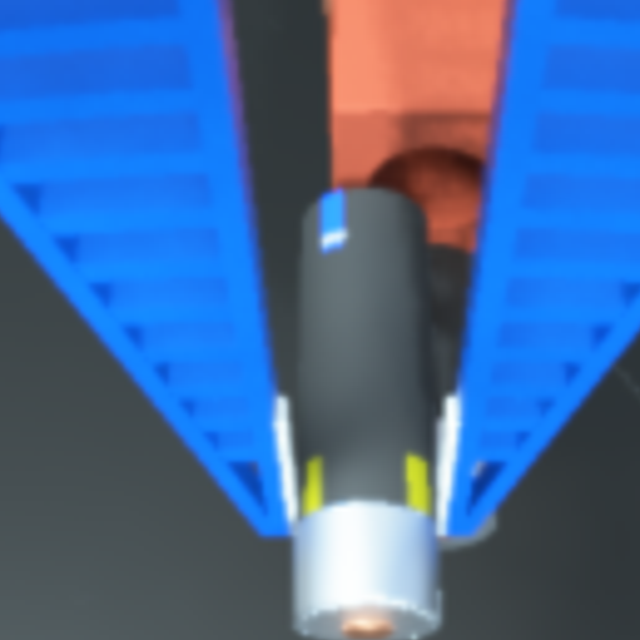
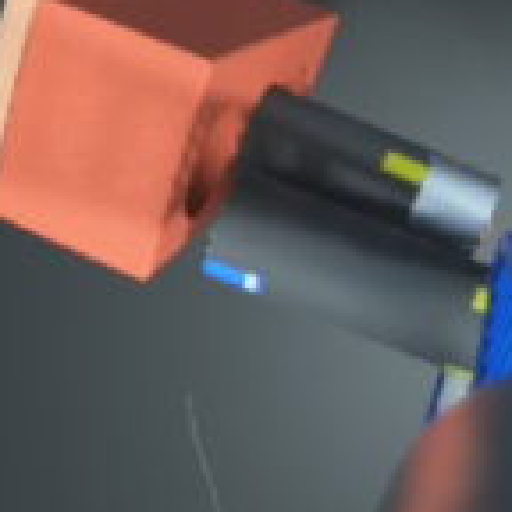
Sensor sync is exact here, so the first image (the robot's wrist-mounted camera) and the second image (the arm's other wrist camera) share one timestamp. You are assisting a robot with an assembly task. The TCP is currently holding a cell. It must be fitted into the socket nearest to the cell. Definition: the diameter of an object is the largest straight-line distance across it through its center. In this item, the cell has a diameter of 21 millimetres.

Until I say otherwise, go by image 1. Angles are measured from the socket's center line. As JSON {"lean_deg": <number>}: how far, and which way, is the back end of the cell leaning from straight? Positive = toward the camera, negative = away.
{"lean_deg": -2}
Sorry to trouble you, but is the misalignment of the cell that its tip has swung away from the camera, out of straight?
No
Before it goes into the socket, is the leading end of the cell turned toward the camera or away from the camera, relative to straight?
toward
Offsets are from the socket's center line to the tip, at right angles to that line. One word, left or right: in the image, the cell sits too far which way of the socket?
left
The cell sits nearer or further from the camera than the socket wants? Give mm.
Further, 3.2 mm.
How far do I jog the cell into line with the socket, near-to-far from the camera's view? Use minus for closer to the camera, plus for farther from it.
-3.2 mm
